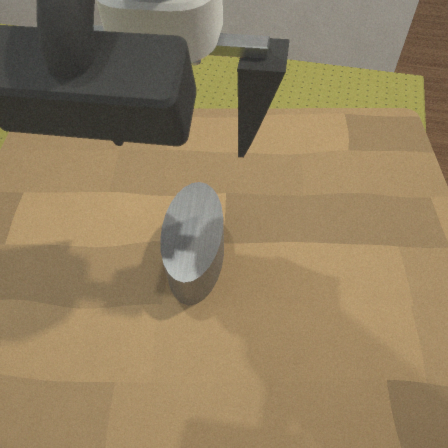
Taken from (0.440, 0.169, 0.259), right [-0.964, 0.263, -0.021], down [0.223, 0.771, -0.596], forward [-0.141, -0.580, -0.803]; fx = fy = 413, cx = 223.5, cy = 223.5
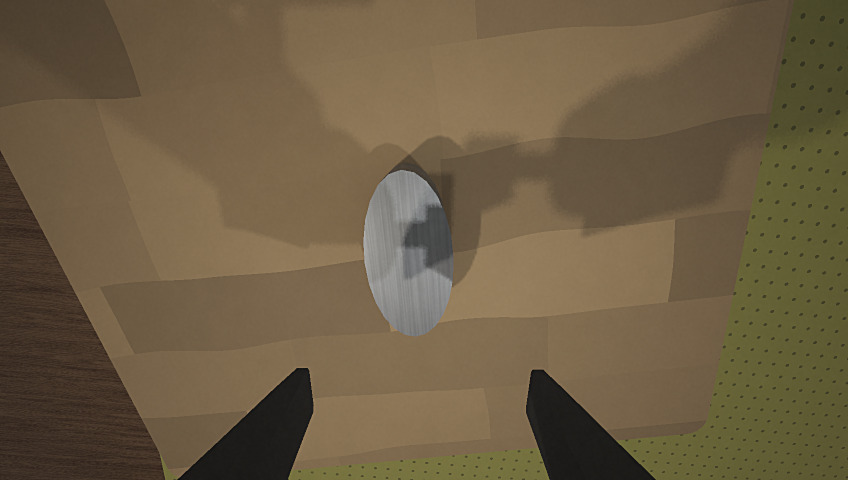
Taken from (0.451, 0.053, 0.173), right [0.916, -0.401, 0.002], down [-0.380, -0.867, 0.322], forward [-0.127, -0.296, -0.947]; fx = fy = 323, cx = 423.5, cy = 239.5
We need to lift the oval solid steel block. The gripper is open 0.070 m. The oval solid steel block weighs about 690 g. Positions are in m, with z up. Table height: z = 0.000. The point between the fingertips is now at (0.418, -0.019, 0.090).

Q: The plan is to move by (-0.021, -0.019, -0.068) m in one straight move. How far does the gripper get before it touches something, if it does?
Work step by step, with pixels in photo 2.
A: Path of the gripper's tip: (420, 389) to (400, 331)
Height above the table: 0.090 m to 0.021 m
Nothing is in the way.
Answer: All the way

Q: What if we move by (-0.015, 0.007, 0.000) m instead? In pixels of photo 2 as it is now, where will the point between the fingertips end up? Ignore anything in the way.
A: (367, 388)

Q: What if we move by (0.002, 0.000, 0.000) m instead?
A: (425, 387)

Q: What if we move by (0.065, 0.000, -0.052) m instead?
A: (554, 254)

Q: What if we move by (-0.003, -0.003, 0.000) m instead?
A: (415, 397)
